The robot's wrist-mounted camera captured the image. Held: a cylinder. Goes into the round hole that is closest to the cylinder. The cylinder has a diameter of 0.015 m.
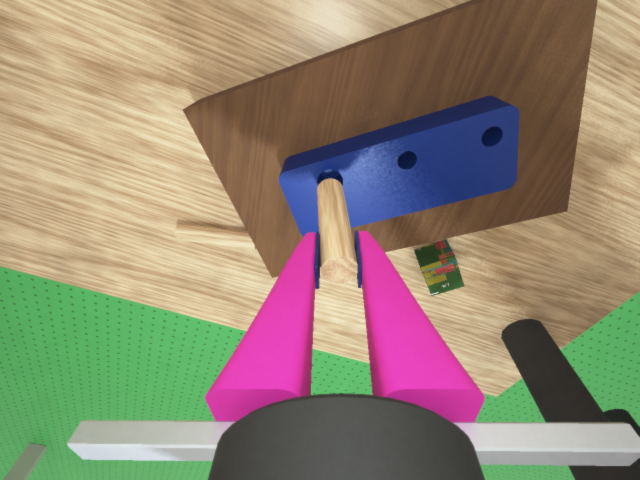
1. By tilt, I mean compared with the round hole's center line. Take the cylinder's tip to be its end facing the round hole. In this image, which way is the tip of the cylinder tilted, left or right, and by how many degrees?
Left, 3 degrees

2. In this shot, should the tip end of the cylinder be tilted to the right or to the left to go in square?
It should be tilted to the right.
